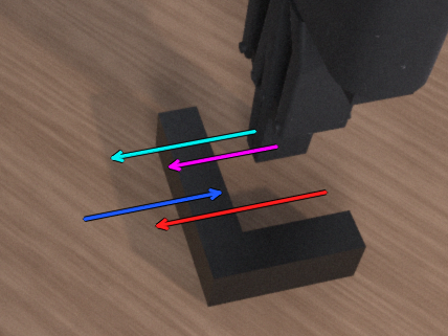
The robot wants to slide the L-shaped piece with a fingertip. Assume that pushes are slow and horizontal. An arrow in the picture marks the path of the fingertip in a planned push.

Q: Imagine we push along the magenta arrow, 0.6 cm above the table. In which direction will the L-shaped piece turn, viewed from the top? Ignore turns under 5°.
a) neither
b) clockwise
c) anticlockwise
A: c

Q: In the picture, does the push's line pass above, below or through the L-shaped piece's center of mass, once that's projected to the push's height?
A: Above it

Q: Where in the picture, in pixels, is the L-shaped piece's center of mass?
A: [235, 220]

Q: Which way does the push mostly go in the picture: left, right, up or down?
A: left

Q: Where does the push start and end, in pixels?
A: From [276, 146] to [170, 166]
